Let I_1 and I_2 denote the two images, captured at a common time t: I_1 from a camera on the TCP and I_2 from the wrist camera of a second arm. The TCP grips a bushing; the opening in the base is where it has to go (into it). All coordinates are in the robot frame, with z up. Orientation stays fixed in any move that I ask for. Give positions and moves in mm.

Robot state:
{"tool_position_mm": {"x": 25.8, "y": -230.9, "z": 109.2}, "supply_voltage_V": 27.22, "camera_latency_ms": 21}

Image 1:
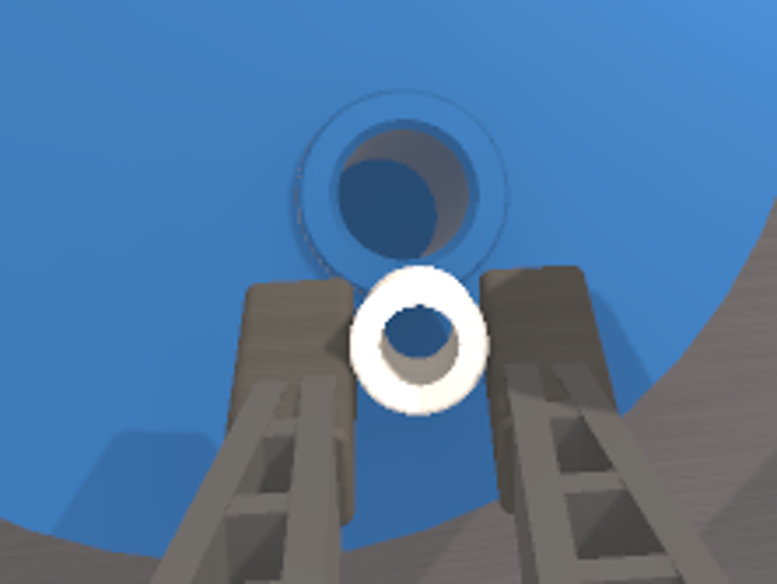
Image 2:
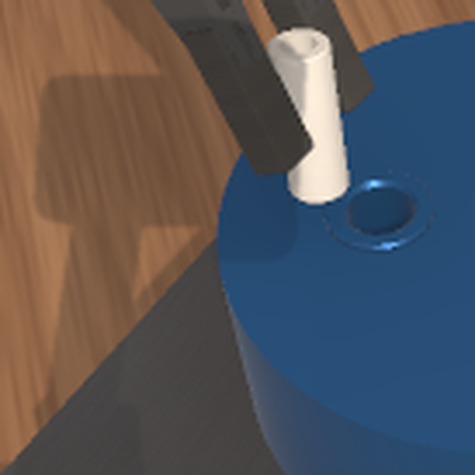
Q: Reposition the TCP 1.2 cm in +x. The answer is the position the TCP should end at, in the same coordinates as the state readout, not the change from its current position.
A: {"x": 37.8, "y": -230.9, "z": 109.2}
